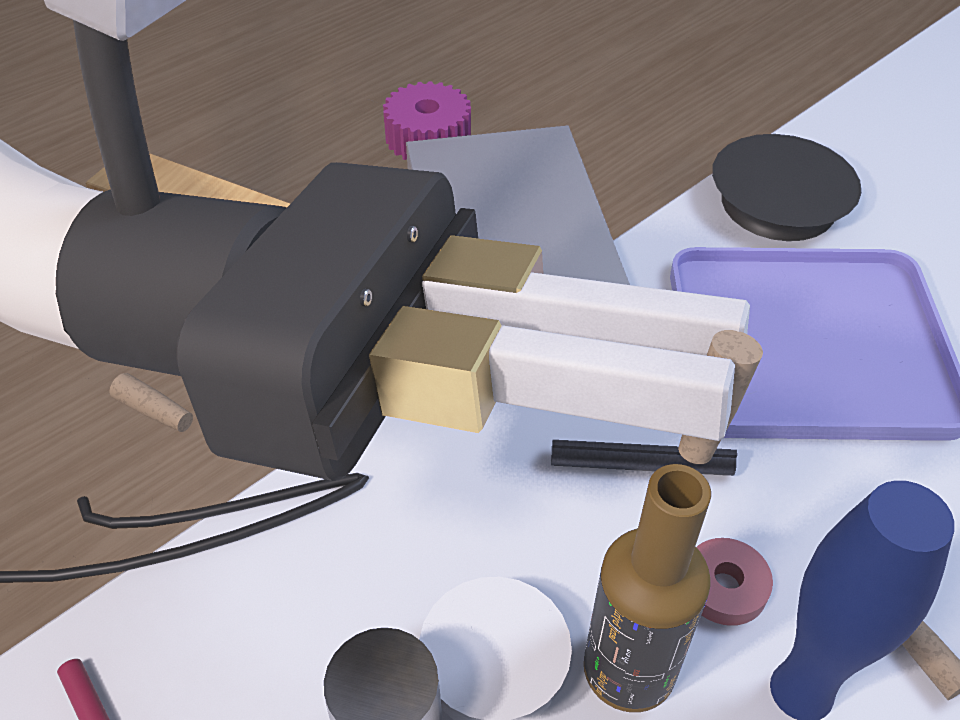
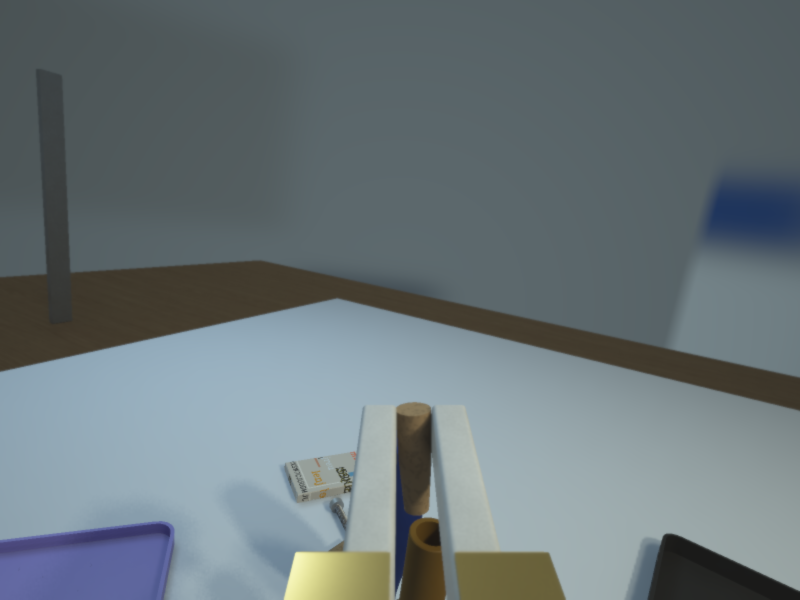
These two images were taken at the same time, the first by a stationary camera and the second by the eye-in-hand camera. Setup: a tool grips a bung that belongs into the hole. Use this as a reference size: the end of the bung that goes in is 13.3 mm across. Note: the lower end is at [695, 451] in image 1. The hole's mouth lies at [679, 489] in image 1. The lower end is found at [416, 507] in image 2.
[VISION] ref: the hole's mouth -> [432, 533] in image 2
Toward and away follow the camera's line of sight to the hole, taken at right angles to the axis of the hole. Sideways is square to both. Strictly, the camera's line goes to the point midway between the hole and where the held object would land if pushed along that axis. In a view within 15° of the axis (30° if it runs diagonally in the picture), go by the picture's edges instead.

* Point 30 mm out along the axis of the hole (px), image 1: [696, 429]
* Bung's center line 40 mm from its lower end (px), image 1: [735, 352]
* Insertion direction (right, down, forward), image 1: [0.00, 0.66, 0.75]
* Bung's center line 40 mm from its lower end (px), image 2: [413, 414]
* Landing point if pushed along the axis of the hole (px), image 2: [413, 528]
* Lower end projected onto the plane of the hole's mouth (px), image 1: [689, 470]
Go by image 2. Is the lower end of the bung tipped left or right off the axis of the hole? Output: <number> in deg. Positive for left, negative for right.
-10
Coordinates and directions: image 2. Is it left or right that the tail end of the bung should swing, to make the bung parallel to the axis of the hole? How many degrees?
Right, 10 degrees
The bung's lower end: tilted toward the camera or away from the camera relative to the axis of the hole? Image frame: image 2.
Toward
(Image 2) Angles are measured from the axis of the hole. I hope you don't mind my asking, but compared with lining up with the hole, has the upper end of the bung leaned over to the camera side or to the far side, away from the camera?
Far side
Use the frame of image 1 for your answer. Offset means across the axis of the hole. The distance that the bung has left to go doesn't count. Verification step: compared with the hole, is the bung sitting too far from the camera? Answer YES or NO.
YES
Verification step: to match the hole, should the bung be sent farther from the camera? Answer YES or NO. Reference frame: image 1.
NO
